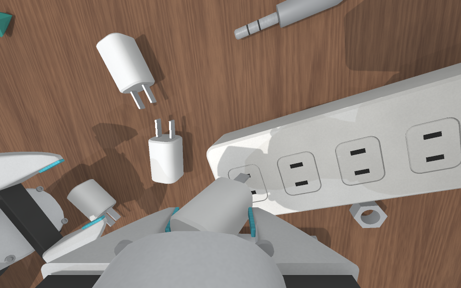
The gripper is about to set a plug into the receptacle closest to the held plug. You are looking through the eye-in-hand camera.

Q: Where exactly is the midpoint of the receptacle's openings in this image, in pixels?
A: (247, 184)

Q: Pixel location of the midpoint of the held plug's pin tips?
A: (245, 183)

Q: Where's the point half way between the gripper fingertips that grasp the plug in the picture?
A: (213, 210)

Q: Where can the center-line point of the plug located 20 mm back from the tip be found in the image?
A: (229, 200)

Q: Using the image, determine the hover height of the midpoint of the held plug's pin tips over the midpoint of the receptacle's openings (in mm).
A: 5

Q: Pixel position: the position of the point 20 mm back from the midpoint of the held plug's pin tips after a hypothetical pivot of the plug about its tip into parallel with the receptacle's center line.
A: (239, 200)

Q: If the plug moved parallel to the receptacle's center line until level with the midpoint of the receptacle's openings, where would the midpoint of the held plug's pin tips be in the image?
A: (246, 179)

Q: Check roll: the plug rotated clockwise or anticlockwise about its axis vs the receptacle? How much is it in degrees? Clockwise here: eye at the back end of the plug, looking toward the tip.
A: 19 degrees clockwise

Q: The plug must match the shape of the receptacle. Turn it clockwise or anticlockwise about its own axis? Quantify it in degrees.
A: 19 degrees anticlockwise

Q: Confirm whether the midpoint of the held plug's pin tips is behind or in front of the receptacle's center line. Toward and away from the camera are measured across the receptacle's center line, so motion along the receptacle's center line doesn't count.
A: in front

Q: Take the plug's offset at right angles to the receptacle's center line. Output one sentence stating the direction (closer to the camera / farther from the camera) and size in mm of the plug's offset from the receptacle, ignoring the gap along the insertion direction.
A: The plug is 4 mm closer to the camera.

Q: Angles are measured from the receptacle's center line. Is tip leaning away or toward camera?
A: toward

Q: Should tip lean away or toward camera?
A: away

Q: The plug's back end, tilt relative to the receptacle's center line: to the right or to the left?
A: left
